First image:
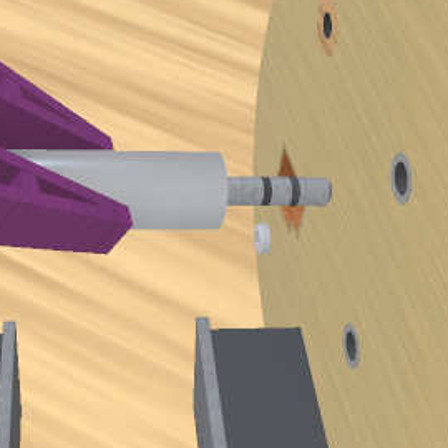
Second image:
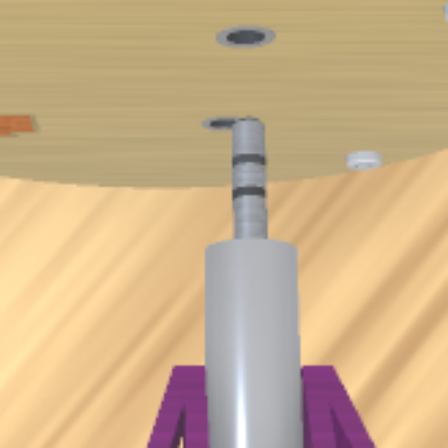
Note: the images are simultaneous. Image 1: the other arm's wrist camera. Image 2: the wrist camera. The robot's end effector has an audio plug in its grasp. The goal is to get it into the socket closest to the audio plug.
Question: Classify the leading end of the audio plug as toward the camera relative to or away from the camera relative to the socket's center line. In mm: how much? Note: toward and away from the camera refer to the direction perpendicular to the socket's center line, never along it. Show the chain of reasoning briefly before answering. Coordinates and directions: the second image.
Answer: The second image: tip at (248, 121), socket at (245, 37)
The first image: tip at (328, 191), socket at (401, 178)
Let g be the gap along the axis, d the offset away from the second image's camera, and s the offset to the right in the second image
s ≈ 0.1 mm
In the second image it looks 8.8 mm out along the axis: 0.93 g + 0.37 d = 8.8
In the first image it looks 1.1 mm across the axis (down is positive): 0.79 d + 0.61 s = 1.1
Solving: g = 8.9 mm, d = 1.3 mm
Answer: away, 1.3 mm
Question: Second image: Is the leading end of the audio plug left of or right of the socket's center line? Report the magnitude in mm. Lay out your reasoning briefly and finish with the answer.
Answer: Tip at (248, 121), socket at (245, 37)
Gap along the axis ≈ 9.0 mm
Pushed straight in, it lands at (246, 41)
Its miss has a component of 0.5 px right
Scale that way ≈ 9.38 px/mm
Offset = 0.5 / 9.38 = 0.1 mm
Answer: right, 0.1 mm
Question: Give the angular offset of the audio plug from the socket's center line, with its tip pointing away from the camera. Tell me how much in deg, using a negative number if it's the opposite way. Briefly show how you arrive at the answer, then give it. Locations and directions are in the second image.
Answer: If it were straight, the audio plug would be seen about 73° from end-on
It's seen about 68° from end-on
Its rear end leans 73 - 68 = 5° toward the camera, so its tip points away from the camera
Answer: 5
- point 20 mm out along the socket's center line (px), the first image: (240, 188)
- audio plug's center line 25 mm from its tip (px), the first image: (126, 190)
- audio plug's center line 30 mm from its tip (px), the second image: (253, 411)
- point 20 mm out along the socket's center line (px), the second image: (250, 221)
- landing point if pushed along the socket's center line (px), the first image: (399, 187)
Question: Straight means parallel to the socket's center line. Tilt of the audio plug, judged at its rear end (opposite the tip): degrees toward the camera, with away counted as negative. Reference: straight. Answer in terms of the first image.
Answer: 2°
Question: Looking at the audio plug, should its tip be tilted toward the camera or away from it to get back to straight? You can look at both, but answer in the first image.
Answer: toward
